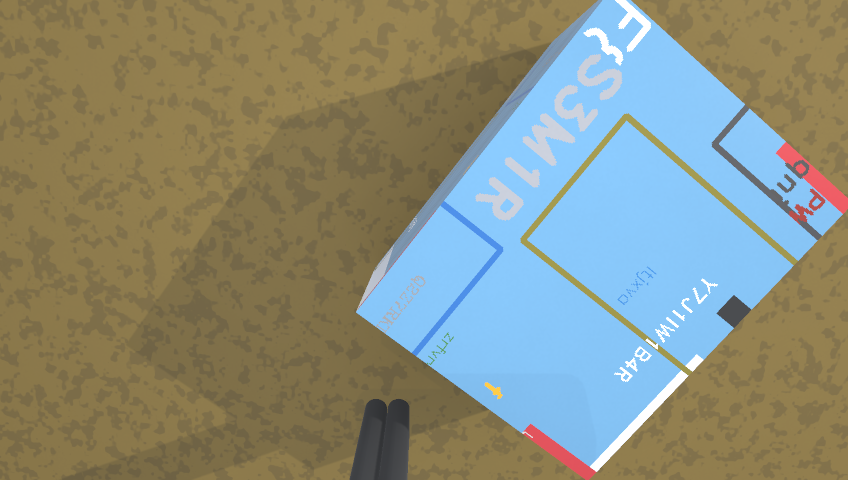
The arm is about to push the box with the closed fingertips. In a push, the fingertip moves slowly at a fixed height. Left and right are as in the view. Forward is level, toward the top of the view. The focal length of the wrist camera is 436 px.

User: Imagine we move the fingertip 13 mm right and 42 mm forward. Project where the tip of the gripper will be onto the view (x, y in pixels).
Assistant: [432, 285]

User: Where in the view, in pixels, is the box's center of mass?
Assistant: [568, 241]

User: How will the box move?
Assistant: It slides, and turns clockwise by about 10° (seen from above).

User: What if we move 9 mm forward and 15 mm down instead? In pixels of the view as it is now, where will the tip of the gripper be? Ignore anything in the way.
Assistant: [390, 365]
